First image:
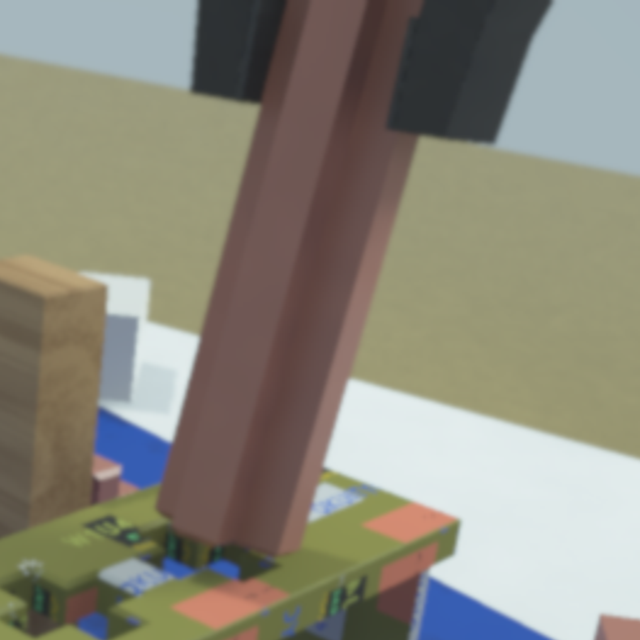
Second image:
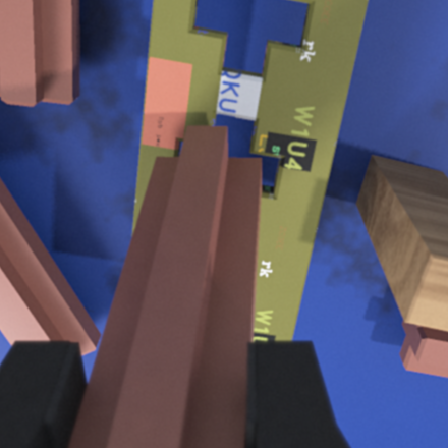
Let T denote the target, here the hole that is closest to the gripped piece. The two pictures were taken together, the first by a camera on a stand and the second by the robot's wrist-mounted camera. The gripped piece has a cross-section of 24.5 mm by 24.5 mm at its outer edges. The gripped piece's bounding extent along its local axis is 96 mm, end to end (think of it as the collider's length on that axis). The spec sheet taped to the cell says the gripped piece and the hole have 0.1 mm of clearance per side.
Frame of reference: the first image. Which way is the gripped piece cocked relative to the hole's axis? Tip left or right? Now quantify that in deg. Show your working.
Tip at (224, 535)
50 mm back along its center line: (303, 250)
If it were straight, that would be at (261, 251)
The difference has a component of 43.1 px right
At about 6.19 px/mm, that's 43.1 / 6.19 = 7.0 mm
Its tail end leans asin(7.0 / 50) = 8° that way, so its tip points left
Answer: 8° left

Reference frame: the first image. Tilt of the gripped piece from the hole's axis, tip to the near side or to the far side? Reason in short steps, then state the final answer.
If it were straight, the gripped piece would be seen about 66° from end-on
It's seen about 78° from end-on
Its tail end leans 78 - 66 = 12° to the far side, so its tip points to the near side
Answer: Near side

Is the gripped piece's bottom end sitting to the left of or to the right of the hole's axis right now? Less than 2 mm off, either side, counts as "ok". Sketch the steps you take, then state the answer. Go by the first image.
Tip at (224, 535), hole at (203, 547)
Gap along the axis ≈ 3.8 mm
Pushed straight in, it lands at (222, 555)
Its miss has a component of 19.2 px right
Scale that way ≈ 5.75 px/mm
Offset = 19.2 / 5.75 = 3.3 mm
Answer: Right

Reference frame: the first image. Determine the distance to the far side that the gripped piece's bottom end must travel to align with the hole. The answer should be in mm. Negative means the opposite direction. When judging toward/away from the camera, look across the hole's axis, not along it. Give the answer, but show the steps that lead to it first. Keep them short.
The first image: tip at (224, 535), hole at (203, 547)
The second image: tip at (210, 171), hole at (227, 169)
Let g be the gap along the axis, d the offset away from the first image's camera, and s the offset to the right in the first image
s ≈ 3.3 mm
In the first image it looks 2.6 mm out along the axis: 0.91 g + 0.41 d = 2.6
In the second image it looks 1.2 mm out along the axis: 0.27 g + 0.79 d + 0.55 s = 1.2
Solving: g = 3.8 mm, d = -2.1 mm
Answer: 2.1

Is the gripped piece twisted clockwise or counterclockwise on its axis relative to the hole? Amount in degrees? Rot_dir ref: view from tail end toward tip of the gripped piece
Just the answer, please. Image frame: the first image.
10° counterclockwise
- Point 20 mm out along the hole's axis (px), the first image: (216, 441)
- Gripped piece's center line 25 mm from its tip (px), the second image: (199, 231)
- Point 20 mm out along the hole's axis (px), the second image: (224, 194)
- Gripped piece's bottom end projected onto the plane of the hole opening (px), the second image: (211, 167)

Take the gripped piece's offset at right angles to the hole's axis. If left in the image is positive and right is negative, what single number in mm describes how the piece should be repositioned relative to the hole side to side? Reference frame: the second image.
-4.0 mm

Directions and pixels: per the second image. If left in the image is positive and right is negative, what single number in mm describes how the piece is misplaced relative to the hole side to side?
+4.0 mm
